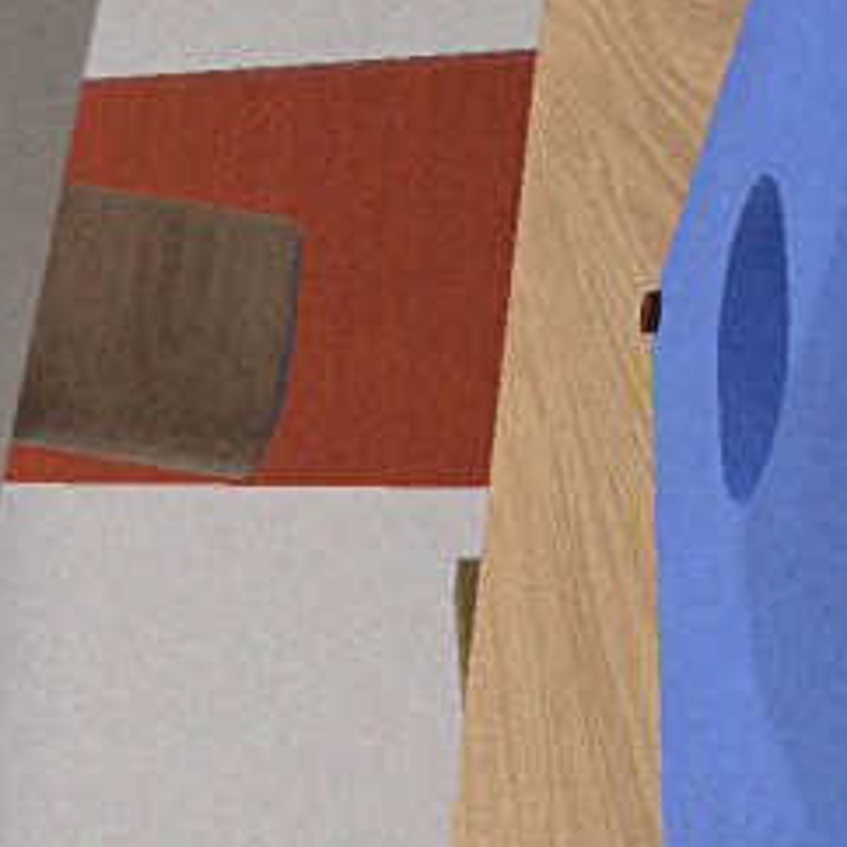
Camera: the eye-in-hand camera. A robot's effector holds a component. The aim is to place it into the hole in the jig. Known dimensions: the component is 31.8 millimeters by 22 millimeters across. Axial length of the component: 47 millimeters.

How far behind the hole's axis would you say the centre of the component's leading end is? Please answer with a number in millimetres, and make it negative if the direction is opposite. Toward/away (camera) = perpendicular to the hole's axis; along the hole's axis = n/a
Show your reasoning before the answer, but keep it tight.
Leading end at (275, 351), hole at (750, 340)
Gap along the axis ≈ 49.7 mm
Pushed straight in, it lands at (753, 344)
Its miss has a component of 3.5 px toward the viewer
Scale that way ≈ 2.29 px/mm
Offset = 3.5 / 2.29 = 1.5 mm
Final answer: -1.5
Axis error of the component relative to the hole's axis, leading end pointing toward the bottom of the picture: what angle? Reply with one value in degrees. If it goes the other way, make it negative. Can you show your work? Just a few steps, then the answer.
Leading end at (275, 351)
20 mm back along its center line: (105, 323)
If it were straight, that would be at (104, 353)
The difference has a component of 30.5 px toward the top of the picture
At about 8.71 px/mm, that's 30.5 / 8.71 = 3.5 mm
Its tail end leans asin(3.5 / 20) = 10° that way, so its leading end points toward the bottom of the picture
Final answer: 10
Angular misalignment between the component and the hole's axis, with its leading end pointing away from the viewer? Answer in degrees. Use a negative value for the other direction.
12
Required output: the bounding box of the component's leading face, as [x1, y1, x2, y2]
[249, 232, 302, 470]
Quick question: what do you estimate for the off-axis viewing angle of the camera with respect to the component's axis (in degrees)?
81
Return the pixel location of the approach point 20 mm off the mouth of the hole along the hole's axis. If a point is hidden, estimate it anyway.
(549, 343)
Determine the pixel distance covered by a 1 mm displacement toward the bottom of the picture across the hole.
9.7
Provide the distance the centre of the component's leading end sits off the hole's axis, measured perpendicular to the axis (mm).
1.6
